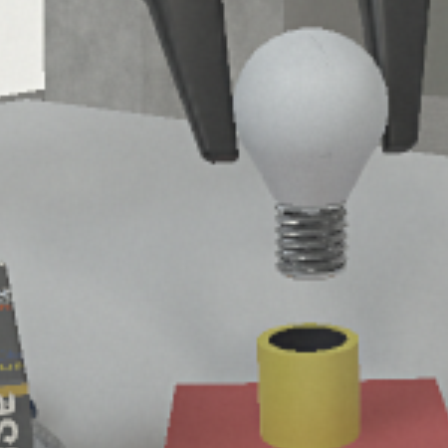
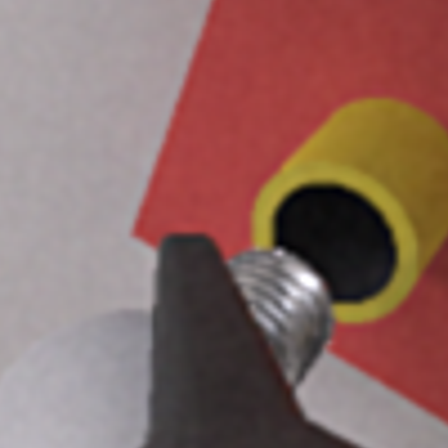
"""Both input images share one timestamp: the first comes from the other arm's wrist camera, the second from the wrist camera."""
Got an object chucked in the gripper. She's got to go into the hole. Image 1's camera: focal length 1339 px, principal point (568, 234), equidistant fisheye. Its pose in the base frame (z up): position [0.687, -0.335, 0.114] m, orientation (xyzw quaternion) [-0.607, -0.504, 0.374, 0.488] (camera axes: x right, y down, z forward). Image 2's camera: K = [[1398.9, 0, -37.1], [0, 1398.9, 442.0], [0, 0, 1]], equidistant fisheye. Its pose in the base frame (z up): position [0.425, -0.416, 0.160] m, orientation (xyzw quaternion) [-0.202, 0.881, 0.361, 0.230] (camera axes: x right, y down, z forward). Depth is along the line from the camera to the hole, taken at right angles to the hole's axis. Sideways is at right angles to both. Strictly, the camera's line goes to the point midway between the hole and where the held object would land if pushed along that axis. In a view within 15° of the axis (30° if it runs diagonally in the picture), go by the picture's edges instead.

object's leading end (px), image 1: (311, 270)
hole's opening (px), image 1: (307, 338)
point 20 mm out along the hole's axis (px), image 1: (306, 237)
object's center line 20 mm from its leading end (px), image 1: (310, 166)
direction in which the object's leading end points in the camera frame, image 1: [-0.04, 0.97, 0.24]
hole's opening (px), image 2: (333, 244)
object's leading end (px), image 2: (275, 305)
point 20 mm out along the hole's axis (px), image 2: (262, 332)
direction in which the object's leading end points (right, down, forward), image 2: [0.55, -0.54, 0.63]
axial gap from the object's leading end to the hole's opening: 13.9 mm
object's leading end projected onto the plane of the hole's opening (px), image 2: (323, 245)
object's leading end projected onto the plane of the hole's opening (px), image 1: (312, 340)
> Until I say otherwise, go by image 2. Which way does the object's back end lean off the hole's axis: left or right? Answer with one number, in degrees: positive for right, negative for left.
0
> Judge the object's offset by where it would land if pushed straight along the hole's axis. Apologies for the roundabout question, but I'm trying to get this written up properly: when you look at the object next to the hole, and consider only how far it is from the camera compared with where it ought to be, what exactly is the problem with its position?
It's too far from the camera
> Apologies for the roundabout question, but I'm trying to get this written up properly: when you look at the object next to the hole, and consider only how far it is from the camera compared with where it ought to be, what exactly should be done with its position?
Move it closer to the camera
